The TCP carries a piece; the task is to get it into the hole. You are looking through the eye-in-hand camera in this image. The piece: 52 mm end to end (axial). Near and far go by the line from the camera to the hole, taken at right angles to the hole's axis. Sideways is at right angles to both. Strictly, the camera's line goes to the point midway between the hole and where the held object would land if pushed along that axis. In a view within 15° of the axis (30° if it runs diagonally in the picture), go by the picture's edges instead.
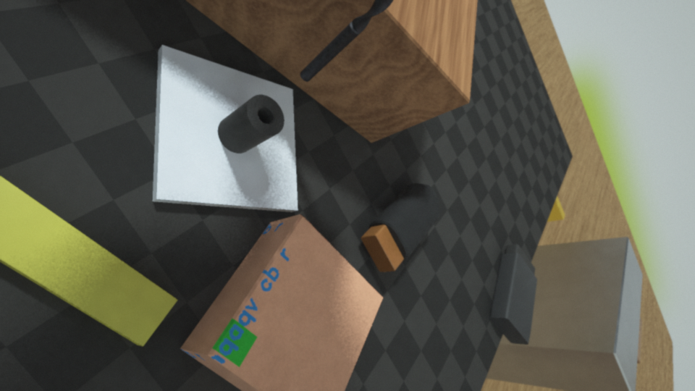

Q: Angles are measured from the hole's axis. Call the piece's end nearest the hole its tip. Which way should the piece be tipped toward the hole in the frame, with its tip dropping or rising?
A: rising
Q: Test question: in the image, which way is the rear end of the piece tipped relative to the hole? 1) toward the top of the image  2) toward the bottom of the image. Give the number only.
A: 1
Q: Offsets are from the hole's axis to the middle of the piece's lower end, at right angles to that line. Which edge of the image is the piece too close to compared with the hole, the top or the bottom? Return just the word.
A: top
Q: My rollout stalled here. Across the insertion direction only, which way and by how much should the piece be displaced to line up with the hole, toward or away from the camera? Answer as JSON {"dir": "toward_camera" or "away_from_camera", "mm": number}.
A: {"dir": "toward_camera", "mm": 19.7}
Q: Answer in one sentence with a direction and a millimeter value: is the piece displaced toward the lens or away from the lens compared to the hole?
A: It is displaced 19.7 mm away from the lens.
